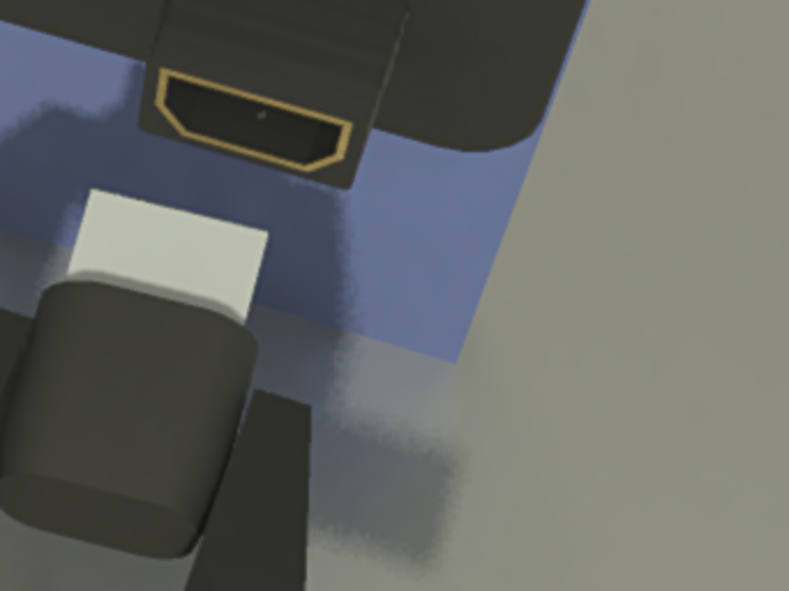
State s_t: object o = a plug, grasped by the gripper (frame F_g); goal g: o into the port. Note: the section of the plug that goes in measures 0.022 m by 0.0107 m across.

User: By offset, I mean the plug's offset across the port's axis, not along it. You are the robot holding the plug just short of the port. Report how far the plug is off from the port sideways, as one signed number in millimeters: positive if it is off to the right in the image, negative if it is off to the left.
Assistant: -4 mm

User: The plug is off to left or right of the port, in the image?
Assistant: Left

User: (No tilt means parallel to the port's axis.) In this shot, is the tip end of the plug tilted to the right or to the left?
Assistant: It's tilted to the left.

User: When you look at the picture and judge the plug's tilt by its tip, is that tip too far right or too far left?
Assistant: The tip is too far left.

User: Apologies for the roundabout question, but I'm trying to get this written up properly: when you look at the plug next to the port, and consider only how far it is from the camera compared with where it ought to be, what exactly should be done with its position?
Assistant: Move it farther from the camera
